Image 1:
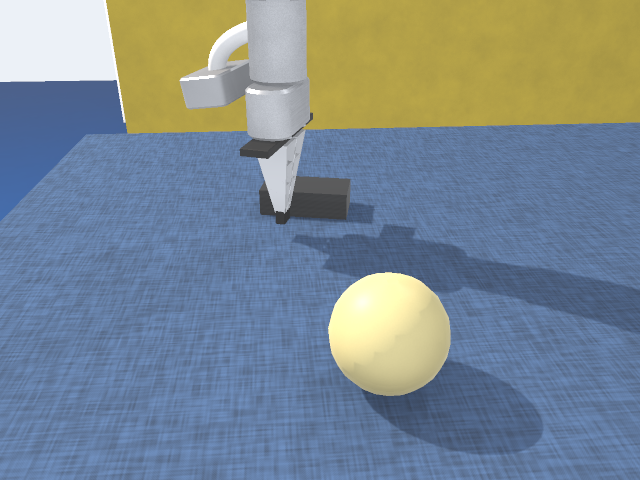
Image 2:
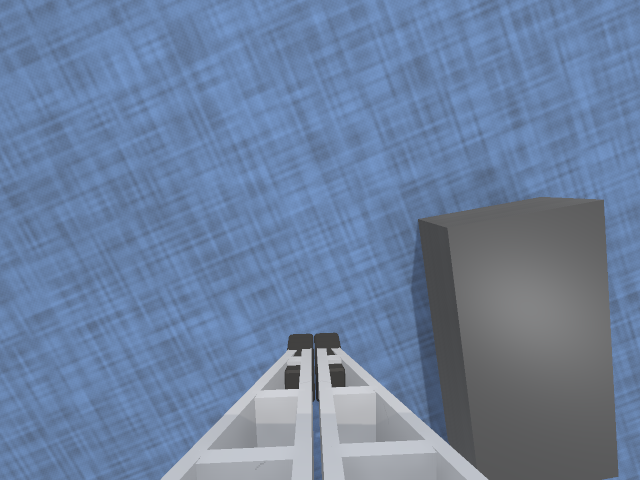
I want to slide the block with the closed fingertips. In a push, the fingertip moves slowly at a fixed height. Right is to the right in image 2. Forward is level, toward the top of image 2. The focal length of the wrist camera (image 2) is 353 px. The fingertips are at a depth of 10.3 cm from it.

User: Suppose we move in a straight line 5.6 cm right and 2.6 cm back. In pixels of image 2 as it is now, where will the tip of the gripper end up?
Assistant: (497, 422)

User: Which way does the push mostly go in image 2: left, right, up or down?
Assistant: right

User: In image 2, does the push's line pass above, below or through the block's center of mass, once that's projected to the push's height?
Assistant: Below it

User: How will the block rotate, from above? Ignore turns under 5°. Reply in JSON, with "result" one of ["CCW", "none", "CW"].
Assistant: {"result": "CCW"}
